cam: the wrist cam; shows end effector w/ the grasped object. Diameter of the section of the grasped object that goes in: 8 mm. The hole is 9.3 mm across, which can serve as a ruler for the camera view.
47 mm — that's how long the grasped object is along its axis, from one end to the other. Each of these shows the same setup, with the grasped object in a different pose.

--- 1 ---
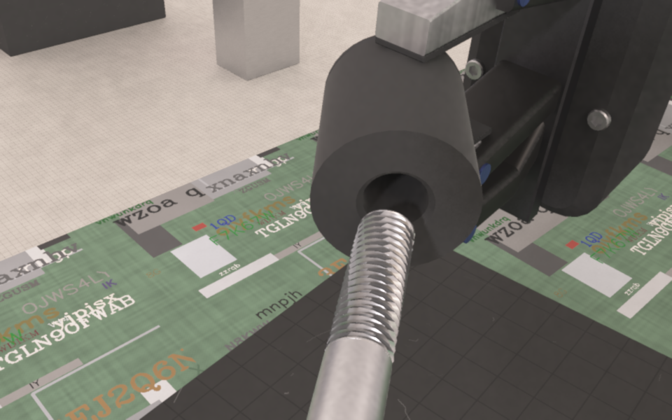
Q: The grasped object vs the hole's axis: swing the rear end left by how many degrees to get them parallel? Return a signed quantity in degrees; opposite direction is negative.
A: -8

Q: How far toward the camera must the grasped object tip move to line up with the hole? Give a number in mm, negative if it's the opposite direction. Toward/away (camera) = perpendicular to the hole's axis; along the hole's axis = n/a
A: 2.0

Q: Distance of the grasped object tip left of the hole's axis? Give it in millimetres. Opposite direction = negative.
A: 1.3
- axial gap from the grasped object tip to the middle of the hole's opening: 3.3 mm

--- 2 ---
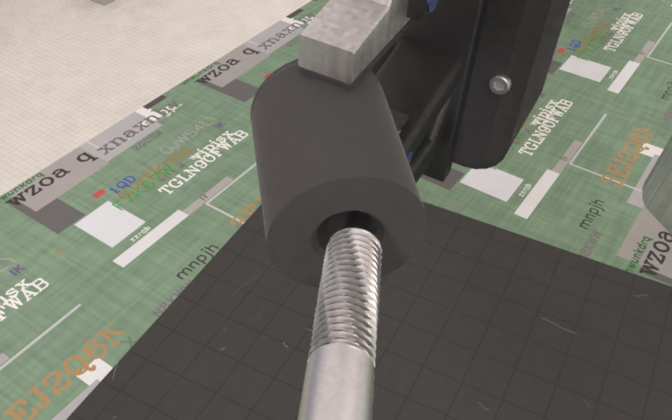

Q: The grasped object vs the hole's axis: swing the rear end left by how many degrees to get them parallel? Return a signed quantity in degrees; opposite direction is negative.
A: -12

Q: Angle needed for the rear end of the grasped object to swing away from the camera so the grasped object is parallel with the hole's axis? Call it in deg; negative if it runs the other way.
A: 15

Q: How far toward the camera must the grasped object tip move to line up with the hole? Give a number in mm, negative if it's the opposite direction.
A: -2.0

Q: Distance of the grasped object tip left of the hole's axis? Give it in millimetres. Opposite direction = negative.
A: -0.5
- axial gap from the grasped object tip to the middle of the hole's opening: 4.2 mm

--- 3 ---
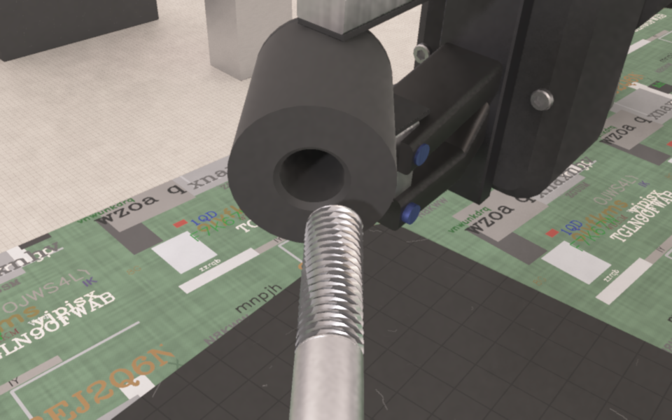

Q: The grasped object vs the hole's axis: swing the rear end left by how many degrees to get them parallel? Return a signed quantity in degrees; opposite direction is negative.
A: 1

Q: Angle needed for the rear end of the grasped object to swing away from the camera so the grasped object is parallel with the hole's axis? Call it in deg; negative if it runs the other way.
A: 0

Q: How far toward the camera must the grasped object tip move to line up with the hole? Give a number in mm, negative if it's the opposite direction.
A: 3.4

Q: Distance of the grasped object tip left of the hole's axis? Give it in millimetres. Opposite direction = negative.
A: -3.7
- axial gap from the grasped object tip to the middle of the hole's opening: 5.4 mm

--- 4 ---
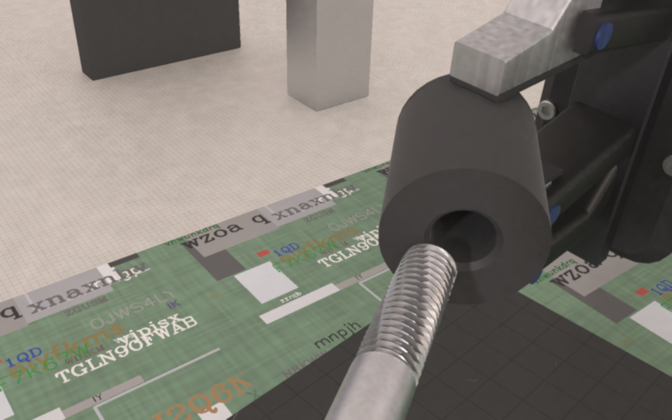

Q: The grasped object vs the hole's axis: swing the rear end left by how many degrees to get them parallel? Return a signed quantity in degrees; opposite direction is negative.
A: -11

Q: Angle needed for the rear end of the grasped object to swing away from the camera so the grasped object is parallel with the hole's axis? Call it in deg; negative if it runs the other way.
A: 5

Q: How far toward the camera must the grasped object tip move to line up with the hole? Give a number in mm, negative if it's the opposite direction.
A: 2.4

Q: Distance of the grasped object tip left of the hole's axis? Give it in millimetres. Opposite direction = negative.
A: 4.5
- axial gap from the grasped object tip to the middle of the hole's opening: 3.0 mm

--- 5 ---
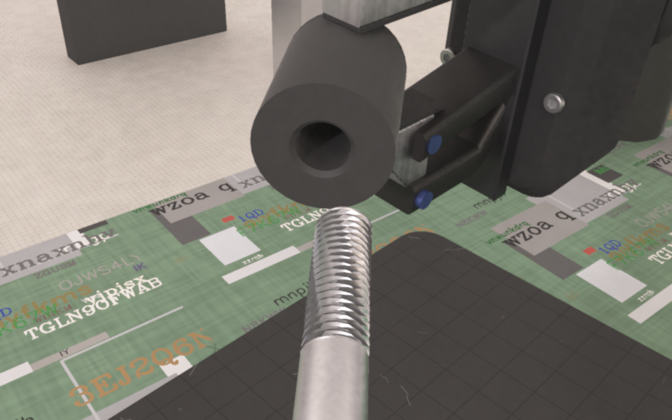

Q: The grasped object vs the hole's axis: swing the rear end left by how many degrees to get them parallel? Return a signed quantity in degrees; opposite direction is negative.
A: 5

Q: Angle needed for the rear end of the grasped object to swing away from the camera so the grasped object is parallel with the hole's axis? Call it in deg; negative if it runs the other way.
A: 0

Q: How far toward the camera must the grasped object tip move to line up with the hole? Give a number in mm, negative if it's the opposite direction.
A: -2.0

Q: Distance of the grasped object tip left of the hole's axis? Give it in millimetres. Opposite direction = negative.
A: -6.0
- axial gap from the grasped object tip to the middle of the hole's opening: 20.8 mm

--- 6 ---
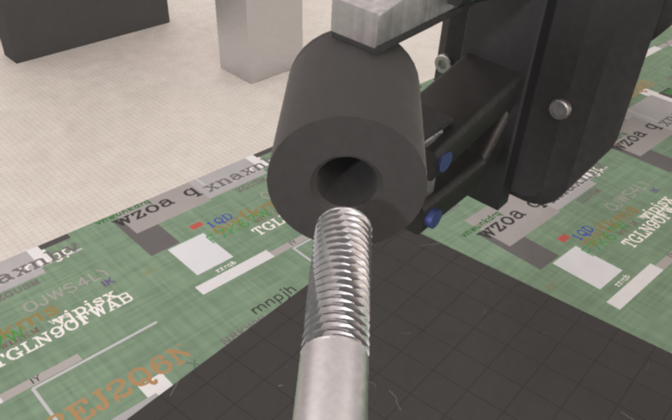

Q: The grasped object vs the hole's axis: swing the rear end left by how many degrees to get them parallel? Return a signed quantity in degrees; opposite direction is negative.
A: 0

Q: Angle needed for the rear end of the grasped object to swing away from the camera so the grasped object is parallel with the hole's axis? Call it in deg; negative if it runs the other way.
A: 0

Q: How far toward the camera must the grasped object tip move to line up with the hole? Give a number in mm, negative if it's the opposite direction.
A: 0.0

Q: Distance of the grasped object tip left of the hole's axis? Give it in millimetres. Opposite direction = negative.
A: 0.0
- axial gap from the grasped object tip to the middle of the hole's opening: 9.8 mm

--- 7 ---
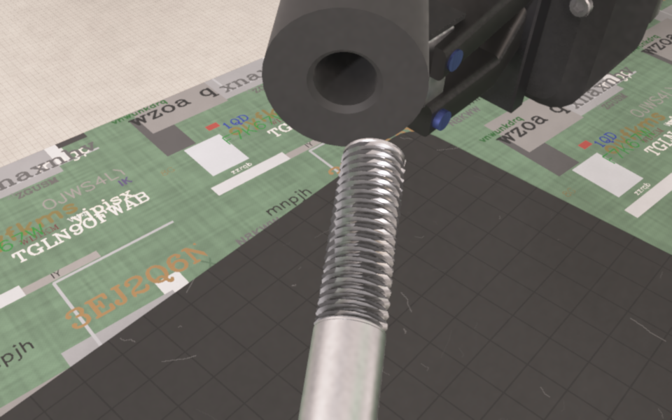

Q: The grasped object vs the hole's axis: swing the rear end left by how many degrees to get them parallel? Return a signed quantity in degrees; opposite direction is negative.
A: -2

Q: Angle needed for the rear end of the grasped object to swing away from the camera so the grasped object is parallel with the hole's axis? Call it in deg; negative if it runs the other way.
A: -12

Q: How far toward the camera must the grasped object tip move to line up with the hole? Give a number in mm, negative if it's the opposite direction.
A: -2.6

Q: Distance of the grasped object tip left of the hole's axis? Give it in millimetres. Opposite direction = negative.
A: -4.9
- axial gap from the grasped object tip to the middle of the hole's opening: 18.1 mm

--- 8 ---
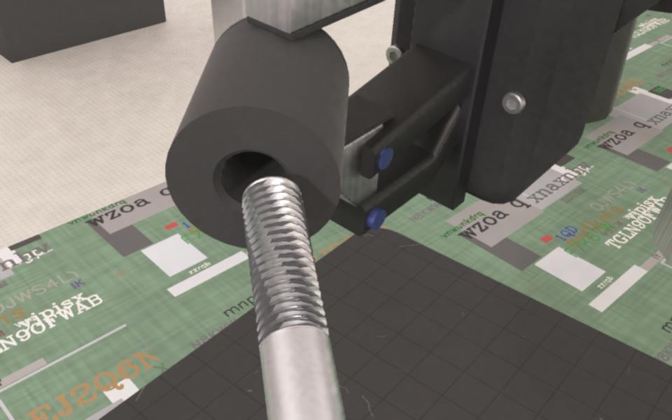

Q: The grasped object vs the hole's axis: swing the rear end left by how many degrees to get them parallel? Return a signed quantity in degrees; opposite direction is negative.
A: 15

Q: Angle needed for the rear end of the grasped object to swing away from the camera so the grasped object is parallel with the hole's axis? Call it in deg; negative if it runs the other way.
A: -6

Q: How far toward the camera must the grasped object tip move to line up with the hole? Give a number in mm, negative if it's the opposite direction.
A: -1.3

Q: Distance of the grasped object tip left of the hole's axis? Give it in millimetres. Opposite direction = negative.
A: -2.7
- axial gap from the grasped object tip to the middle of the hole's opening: 3.5 mm
